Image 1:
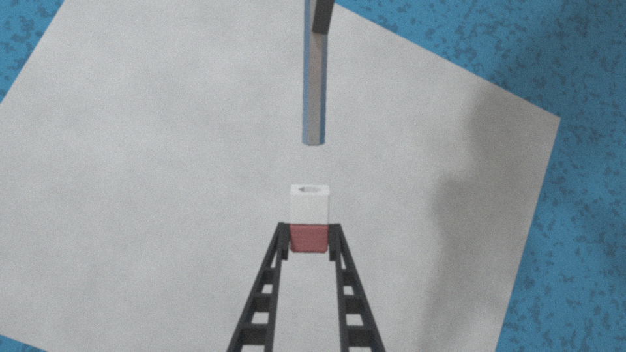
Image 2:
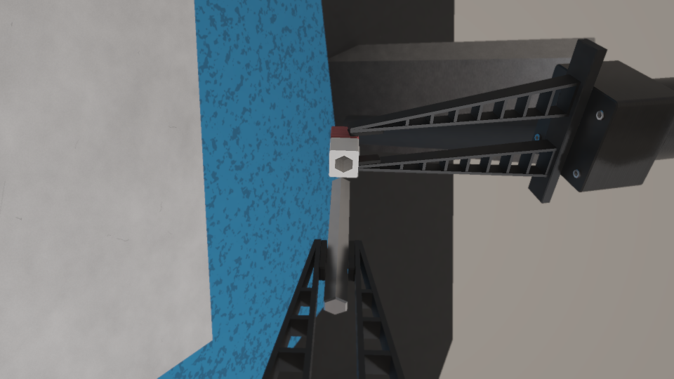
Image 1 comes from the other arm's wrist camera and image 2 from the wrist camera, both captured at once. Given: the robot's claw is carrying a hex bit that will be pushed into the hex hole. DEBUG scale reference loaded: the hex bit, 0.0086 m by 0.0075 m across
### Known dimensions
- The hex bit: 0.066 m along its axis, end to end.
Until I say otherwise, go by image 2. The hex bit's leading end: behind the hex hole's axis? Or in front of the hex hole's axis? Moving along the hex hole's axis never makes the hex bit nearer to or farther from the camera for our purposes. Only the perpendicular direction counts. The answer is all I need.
In front
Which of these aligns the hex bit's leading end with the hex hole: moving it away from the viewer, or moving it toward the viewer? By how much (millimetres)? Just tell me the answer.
Away, 0.9 mm
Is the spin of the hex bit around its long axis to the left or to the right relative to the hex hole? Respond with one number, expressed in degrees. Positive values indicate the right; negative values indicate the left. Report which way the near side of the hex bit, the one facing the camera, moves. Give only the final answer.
0
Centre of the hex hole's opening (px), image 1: [310, 189]
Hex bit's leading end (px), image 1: [313, 144]
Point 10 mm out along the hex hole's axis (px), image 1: [310, 164]
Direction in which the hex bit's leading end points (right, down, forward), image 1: [-0.02, 0.97, 0.24]
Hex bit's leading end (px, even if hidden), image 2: [340, 184]
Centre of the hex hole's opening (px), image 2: [343, 164]
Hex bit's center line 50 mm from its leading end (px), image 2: [336, 270]
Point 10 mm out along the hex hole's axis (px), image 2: [343, 176]
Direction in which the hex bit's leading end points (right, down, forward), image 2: [0.03, -0.60, 0.80]
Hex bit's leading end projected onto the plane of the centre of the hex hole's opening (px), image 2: [341, 162]
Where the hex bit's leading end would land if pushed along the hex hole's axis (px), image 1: [312, 188]
